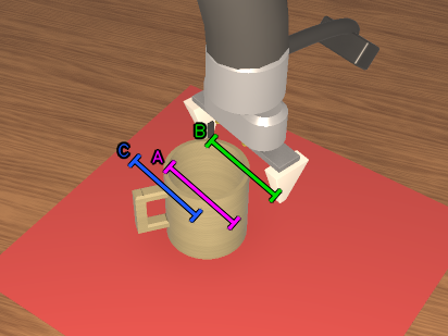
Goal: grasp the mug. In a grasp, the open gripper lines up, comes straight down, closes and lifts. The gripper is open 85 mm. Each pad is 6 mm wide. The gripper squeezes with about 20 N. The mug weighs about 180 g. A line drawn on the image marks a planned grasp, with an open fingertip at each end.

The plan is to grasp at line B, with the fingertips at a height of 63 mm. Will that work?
No
